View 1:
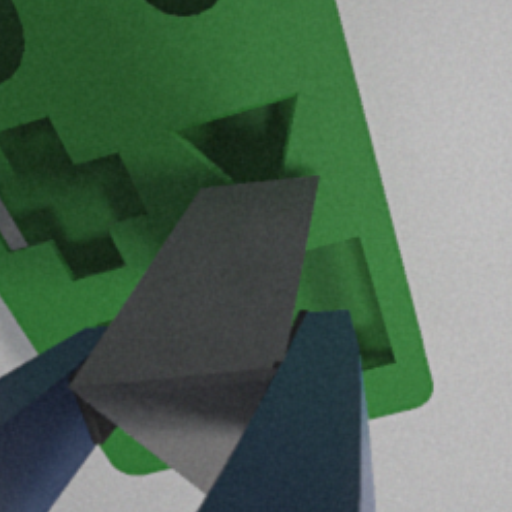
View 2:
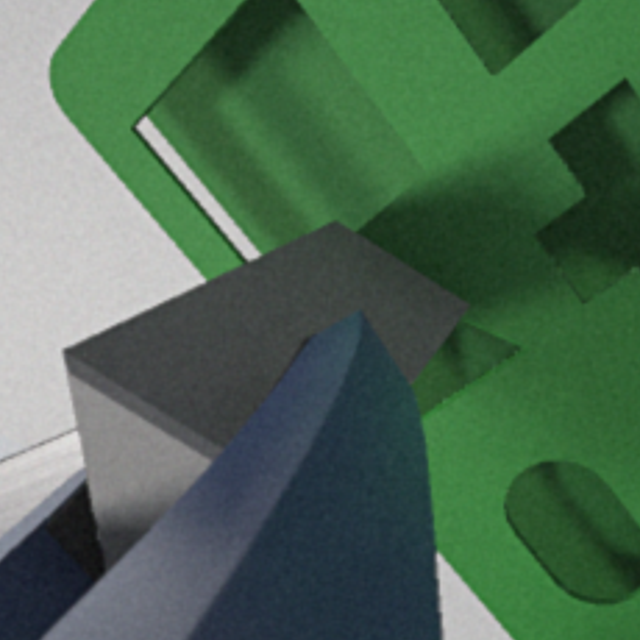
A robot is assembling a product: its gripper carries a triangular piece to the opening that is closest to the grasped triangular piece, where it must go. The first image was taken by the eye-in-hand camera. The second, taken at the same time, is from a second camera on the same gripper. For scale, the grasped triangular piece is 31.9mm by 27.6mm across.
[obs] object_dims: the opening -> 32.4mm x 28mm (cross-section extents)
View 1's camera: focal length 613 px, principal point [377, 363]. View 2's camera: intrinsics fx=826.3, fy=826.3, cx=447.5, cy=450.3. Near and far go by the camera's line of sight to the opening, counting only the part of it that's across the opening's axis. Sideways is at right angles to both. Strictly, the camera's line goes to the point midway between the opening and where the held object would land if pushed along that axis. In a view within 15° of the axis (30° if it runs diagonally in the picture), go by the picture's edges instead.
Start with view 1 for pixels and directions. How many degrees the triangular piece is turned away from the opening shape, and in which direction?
9° clockwise
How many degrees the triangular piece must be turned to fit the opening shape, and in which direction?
9° counterclockwise
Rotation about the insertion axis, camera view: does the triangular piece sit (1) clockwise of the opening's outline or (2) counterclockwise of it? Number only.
1
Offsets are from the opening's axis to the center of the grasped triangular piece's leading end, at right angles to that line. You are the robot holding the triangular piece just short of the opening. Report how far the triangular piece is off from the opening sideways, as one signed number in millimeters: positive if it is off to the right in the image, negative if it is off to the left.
+10.9 mm
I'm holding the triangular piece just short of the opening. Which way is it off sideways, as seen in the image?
Right.
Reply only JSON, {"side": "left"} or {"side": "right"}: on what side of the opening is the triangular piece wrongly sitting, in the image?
{"side": "right"}
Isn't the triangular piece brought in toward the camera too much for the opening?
No
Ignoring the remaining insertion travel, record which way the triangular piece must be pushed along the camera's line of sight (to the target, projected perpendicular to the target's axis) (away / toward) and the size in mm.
Toward, 12.4 mm
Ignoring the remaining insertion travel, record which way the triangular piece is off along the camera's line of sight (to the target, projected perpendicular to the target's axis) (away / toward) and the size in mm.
Away, 12.4 mm
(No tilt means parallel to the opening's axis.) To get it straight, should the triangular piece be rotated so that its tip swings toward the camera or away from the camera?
Away from the camera
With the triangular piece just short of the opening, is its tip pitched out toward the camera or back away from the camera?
Out toward the camera
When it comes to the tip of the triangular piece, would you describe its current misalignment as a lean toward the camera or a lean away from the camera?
Toward
